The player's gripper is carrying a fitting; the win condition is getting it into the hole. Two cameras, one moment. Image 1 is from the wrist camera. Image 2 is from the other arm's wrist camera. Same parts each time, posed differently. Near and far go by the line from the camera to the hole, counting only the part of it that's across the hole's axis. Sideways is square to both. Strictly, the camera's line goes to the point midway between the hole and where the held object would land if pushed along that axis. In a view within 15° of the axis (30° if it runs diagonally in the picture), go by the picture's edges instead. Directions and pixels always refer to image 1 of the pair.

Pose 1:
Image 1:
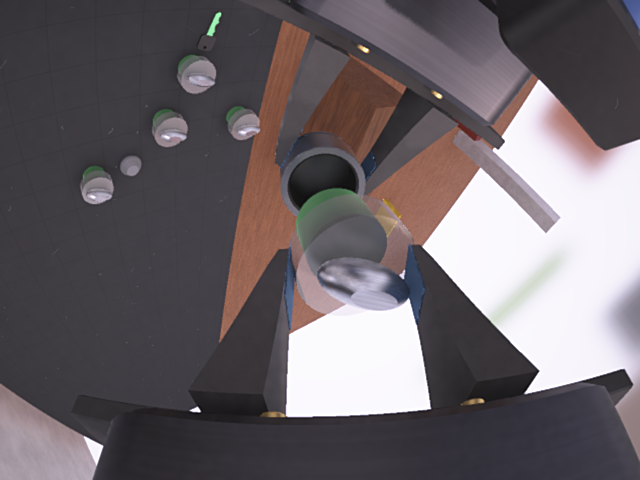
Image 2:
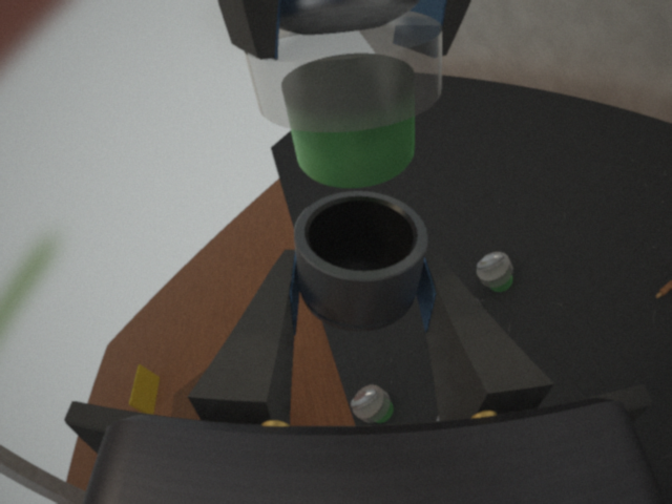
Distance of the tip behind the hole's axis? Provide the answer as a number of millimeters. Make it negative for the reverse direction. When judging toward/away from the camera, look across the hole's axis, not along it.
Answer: +3.4

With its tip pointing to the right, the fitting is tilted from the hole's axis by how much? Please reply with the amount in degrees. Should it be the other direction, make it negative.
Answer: -8
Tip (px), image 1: [331, 220]
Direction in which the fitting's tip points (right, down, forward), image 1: [-0.25, -0.54, 0.80]

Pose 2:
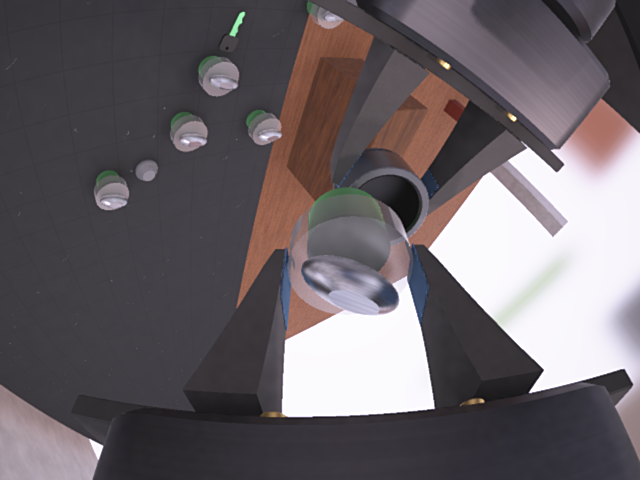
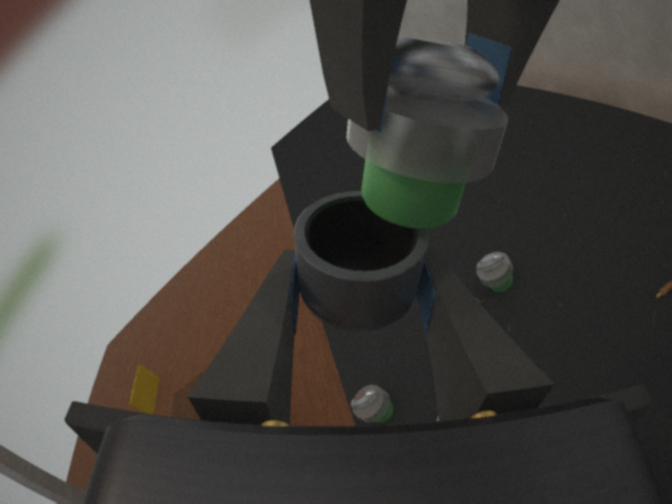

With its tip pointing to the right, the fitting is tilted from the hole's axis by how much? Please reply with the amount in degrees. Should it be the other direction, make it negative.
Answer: +5
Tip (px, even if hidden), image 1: [345, 218]
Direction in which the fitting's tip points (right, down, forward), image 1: [0.00, -0.57, 0.82]

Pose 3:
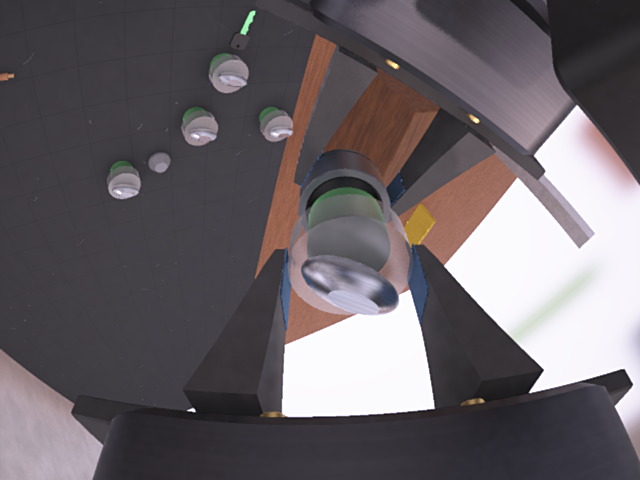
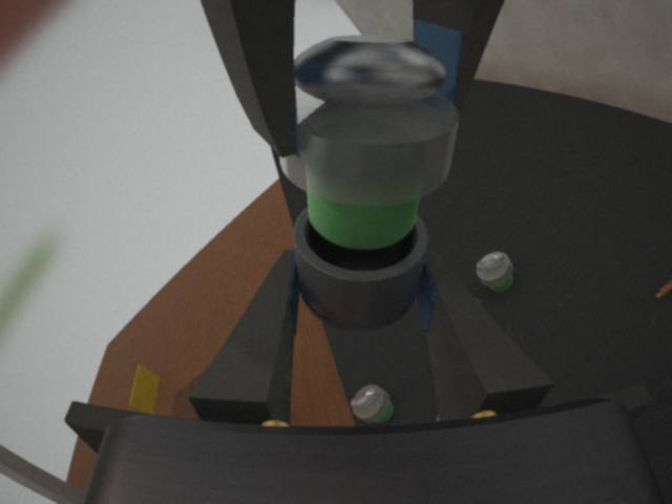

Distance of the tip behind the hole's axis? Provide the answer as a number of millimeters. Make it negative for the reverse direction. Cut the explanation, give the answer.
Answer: 0.0

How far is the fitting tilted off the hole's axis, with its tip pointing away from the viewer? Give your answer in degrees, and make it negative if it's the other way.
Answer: 0

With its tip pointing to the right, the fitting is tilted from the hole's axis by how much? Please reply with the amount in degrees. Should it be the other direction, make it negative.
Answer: 0
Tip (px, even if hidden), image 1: [345, 218]
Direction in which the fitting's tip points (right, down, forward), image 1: [0.00, -0.57, 0.82]

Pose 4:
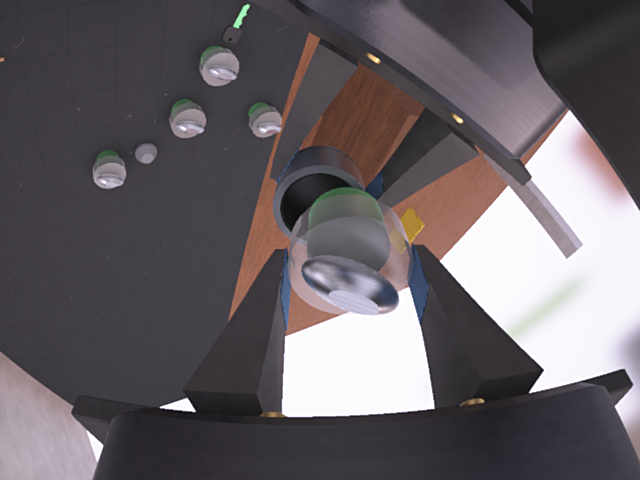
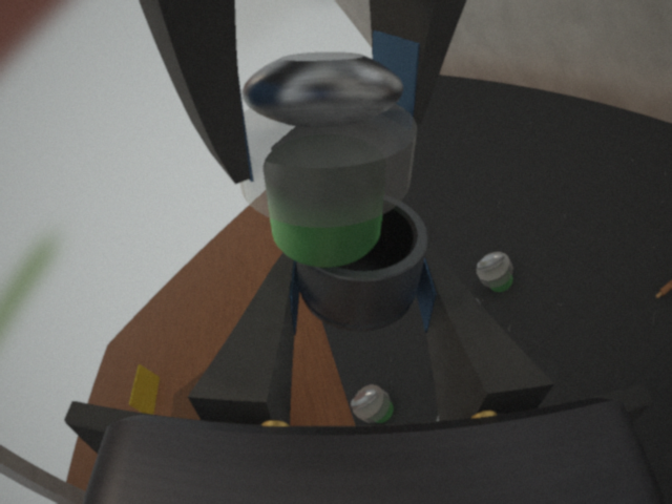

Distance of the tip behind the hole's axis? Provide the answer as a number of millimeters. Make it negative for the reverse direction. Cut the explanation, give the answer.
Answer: +3.3

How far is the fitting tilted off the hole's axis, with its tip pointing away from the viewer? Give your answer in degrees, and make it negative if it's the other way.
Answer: 0

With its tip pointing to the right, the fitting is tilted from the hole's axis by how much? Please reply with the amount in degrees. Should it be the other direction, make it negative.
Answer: 0
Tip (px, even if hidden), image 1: [345, 218]
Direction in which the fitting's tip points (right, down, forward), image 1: [0.00, -0.57, 0.82]
